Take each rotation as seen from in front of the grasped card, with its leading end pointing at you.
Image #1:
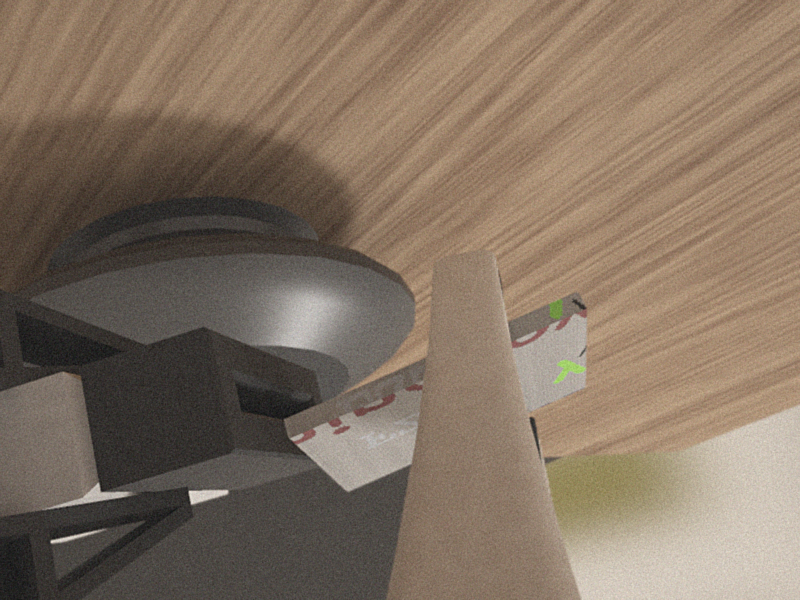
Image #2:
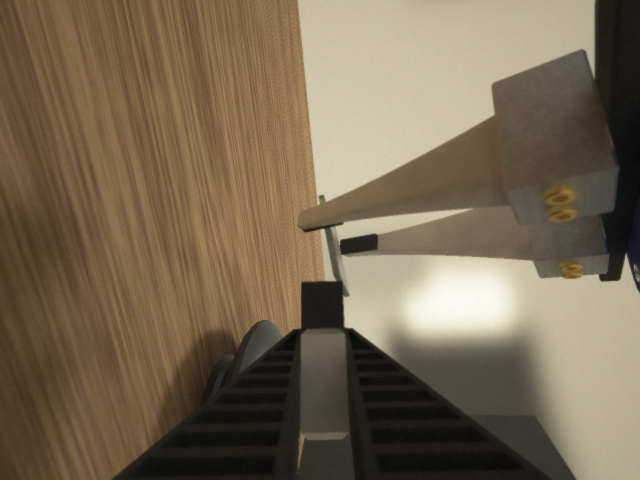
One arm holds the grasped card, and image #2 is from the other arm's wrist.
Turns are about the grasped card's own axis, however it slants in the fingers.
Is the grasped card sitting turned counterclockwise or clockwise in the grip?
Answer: Clockwise

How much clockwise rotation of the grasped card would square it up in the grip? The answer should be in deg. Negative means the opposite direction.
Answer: -23.1
